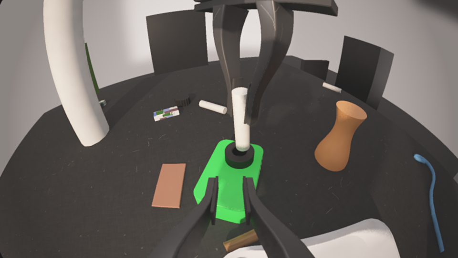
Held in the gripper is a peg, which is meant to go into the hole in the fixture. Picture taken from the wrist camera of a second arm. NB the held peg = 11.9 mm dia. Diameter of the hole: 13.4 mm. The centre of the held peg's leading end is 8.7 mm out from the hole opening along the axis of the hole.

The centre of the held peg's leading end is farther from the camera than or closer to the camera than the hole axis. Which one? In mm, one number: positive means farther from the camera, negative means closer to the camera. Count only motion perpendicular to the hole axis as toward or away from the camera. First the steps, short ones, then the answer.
Bottom at (242, 146), hole at (239, 150)
Gap along the axis ≈ 8.7 mm
Pushed straight in, it lands at (242, 153)
Its miss has a component of 2.6 px closer to the camera
Scale that way ≈ 0.77 px/mm
Offset = 2.6 / 0.77 = 3.4 mm
Final answer: -3.4
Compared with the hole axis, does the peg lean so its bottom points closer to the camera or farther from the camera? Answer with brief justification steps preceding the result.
Bottom at (242, 146)
50 mm back along its center line: (240, 94)
If it were straight, that would be at (244, 92)
The difference has a component of 1.6 px closer to the camera
At about 0.6 px/mm, that's 1.6 / 0.6 = 2.7 mm
Its upper end leans asin(2.7 / 50) = 3° that way, so its bottom points farther from the camera
Final answer: Farther
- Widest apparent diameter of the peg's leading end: 14 px
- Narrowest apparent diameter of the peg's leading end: 10 px
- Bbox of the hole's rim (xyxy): [232, 145, 246, 155]
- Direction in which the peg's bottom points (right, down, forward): [0.07, 0.77, 0.63]
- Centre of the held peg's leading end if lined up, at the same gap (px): (239, 143)
